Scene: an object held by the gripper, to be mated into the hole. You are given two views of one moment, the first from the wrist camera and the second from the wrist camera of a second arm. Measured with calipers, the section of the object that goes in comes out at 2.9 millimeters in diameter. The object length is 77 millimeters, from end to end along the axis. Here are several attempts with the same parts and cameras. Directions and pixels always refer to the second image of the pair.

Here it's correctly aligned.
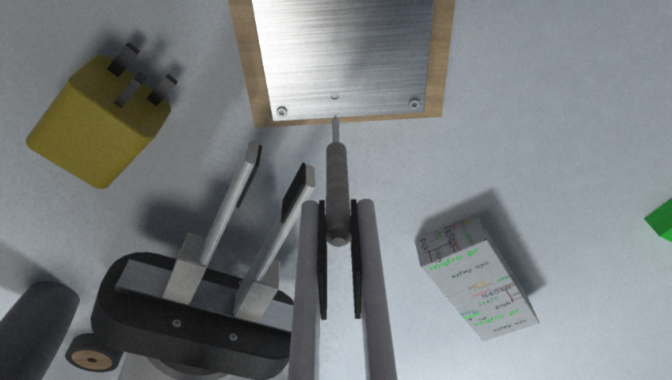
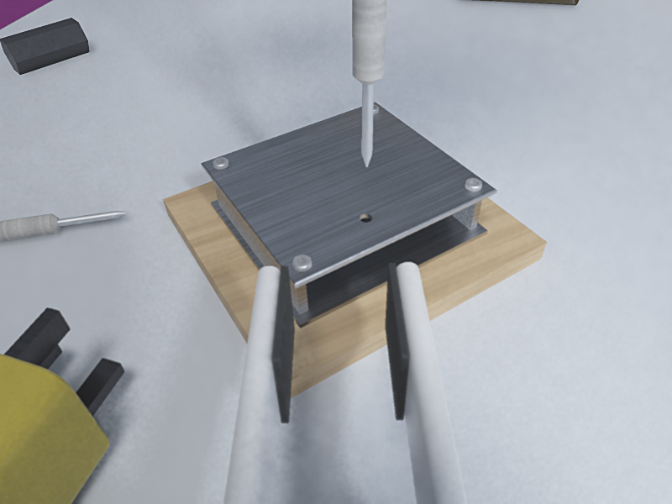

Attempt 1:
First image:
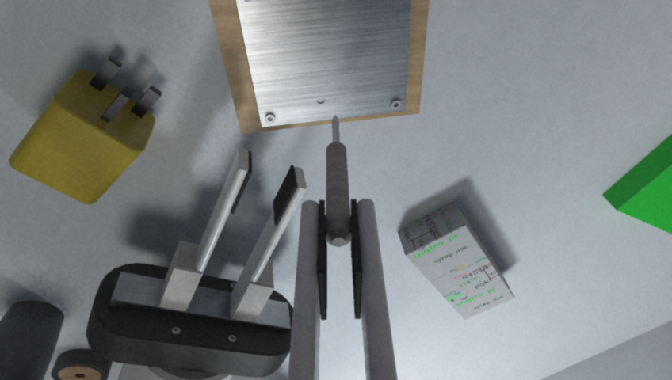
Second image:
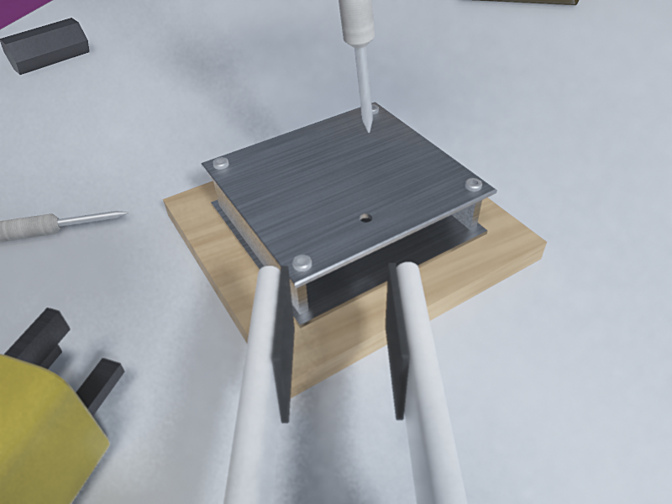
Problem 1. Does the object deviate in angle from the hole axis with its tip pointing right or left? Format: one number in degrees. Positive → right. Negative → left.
6
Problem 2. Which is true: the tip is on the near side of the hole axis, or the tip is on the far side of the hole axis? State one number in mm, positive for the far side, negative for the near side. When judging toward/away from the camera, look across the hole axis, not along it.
7.2

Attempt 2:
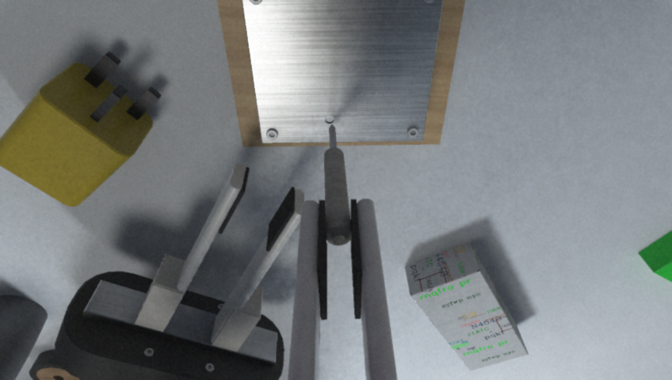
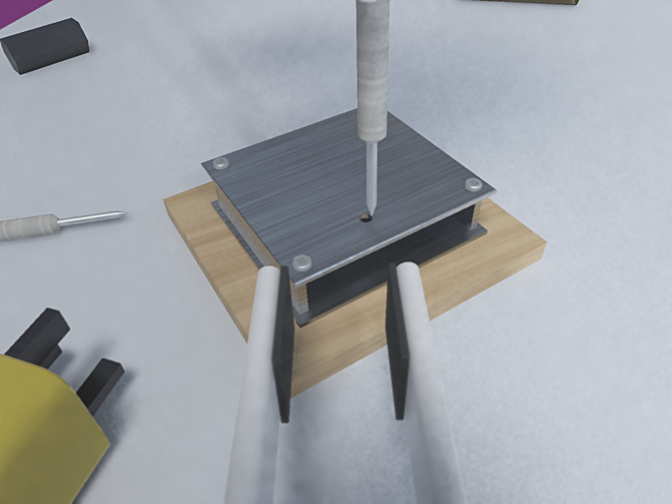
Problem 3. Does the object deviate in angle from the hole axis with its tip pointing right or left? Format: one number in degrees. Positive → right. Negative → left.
1
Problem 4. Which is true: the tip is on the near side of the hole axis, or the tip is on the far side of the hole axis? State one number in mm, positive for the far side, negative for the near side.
-0.6

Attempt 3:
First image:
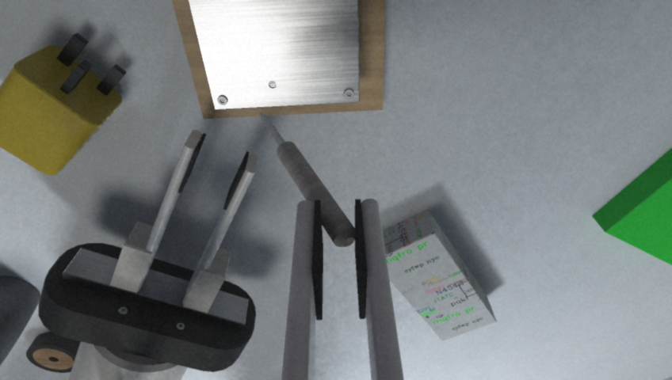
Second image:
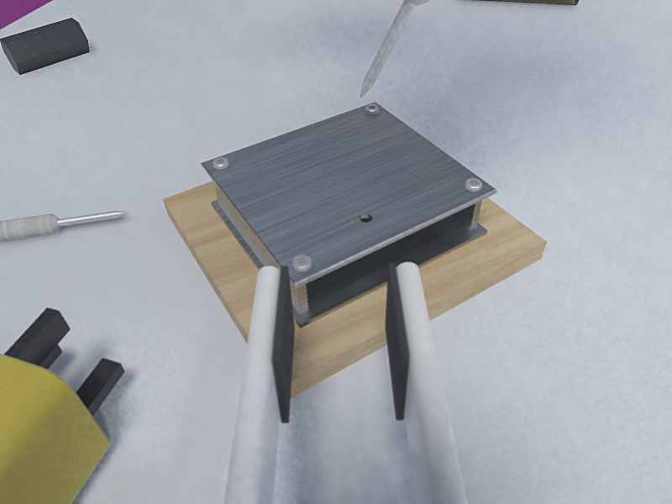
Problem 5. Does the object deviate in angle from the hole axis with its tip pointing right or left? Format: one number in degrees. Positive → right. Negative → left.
-26
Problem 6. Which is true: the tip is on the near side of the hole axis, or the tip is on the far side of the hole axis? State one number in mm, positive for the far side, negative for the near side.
2.9

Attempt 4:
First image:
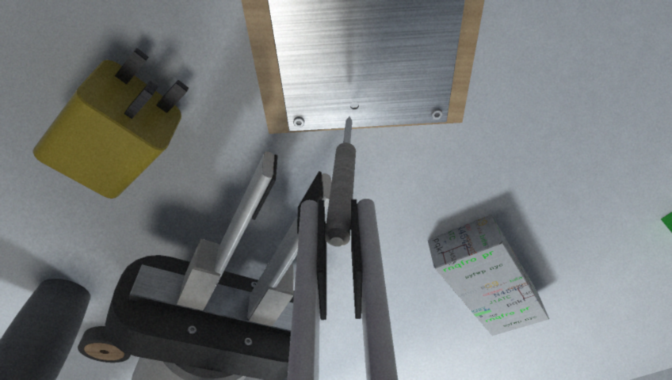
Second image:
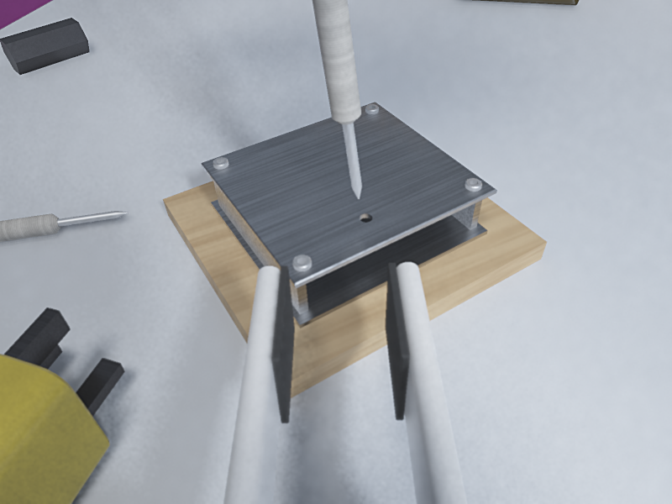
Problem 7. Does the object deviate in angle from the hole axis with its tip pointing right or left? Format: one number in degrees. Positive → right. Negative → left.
7
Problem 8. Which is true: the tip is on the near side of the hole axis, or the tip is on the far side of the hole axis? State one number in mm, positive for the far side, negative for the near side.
-1.4
